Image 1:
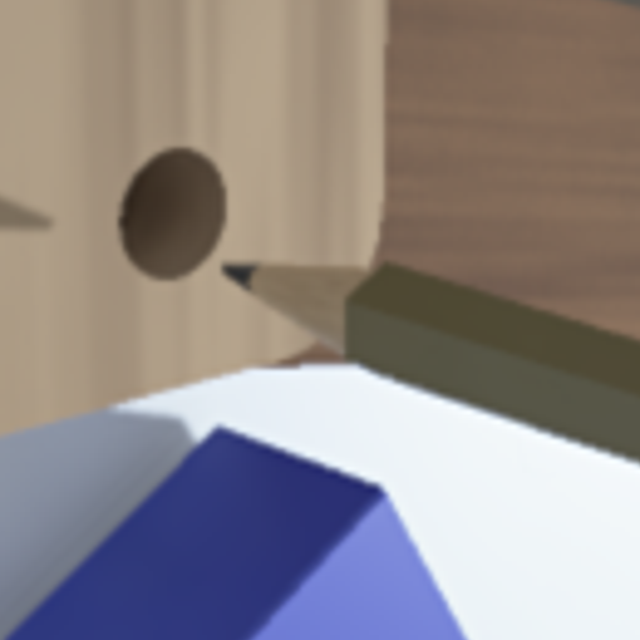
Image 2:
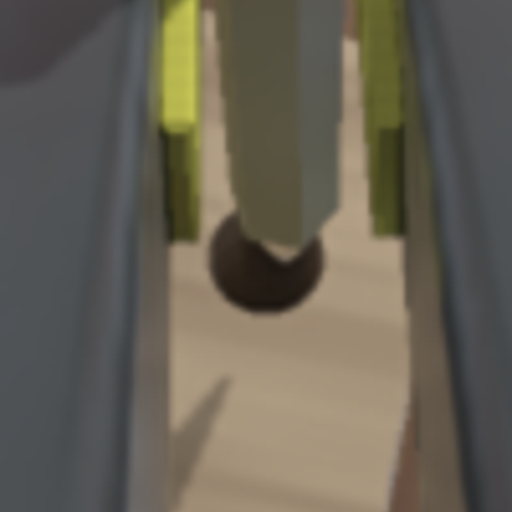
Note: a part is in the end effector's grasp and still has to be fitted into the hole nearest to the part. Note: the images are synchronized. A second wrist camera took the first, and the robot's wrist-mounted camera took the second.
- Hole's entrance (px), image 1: [174, 214]
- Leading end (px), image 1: [225, 268]
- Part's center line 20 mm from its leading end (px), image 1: [426, 334]
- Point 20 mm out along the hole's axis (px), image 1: [369, 277]
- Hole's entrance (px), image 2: [265, 257]
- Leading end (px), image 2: [286, 257]
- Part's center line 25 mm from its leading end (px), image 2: [283, 161]
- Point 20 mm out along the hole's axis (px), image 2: [263, 184]
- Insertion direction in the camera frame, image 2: [0.04, 0.44, 0.90]
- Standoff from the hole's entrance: 7.2 mm
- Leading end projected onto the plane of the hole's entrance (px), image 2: [286, 281]
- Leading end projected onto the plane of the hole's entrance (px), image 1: [156, 245]
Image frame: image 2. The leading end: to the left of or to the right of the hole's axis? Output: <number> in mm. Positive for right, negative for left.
+1.7
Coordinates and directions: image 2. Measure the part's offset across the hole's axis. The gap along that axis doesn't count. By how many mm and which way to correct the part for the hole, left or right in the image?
1.7 mm left
